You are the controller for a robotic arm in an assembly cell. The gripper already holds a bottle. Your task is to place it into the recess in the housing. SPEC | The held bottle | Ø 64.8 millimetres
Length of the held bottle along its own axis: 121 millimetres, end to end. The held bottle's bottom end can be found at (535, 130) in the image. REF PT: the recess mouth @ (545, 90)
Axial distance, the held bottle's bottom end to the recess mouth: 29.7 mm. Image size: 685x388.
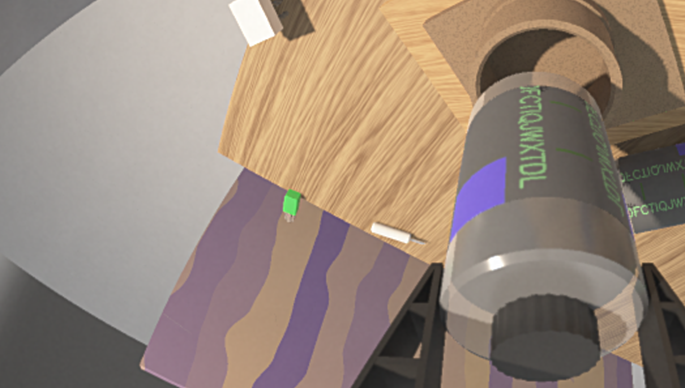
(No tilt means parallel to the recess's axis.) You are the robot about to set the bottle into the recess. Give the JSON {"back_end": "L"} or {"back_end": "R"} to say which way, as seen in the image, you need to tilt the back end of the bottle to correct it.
{"back_end": "L"}

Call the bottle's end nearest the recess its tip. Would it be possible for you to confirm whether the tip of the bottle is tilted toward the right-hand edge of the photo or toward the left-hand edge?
It is tilted toward the left-hand edge.

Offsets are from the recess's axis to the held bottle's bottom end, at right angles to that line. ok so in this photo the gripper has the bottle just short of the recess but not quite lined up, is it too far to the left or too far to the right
too far to the left

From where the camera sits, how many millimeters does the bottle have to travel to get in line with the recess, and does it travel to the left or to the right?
4.2 mm, to the right

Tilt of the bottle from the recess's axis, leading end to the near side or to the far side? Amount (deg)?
3 degrees to the far side

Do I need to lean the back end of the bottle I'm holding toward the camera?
No.

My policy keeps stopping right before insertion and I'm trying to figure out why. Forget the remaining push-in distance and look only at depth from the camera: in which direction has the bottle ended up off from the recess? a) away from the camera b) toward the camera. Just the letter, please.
a

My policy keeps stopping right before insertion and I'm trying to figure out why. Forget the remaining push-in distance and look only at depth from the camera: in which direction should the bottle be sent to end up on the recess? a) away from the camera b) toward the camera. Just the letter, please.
b
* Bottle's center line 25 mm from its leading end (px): (537, 160)
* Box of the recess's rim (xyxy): [479, 30, 611, 143]
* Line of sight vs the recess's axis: 29 degrees
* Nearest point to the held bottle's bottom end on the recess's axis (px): (544, 121)
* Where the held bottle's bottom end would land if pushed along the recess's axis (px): (537, 99)
